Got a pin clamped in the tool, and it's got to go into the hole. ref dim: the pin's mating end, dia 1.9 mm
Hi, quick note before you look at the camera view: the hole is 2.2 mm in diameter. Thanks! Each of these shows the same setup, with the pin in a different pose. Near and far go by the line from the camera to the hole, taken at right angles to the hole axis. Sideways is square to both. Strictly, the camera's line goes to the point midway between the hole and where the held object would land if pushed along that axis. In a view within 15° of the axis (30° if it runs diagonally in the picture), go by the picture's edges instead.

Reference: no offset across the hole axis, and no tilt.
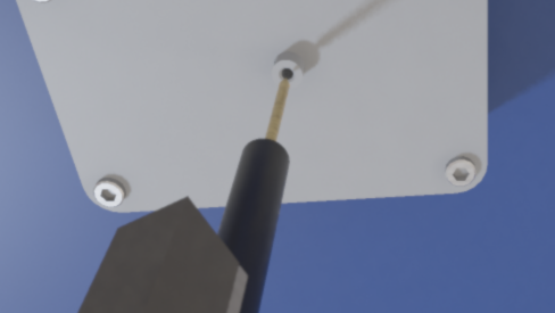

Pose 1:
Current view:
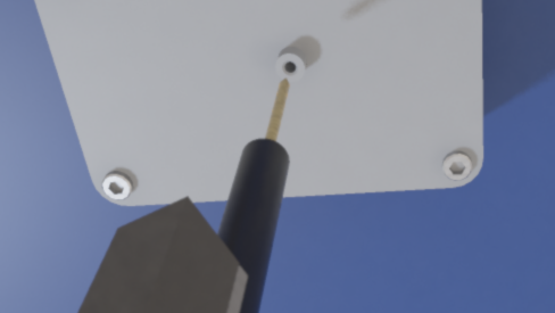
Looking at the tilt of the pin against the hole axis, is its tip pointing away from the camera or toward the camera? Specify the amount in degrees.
toward, 2.8°
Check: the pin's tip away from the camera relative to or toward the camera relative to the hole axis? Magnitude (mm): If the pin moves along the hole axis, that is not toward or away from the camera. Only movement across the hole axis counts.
toward, 1.3 mm
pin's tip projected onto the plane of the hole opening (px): (291, 61)
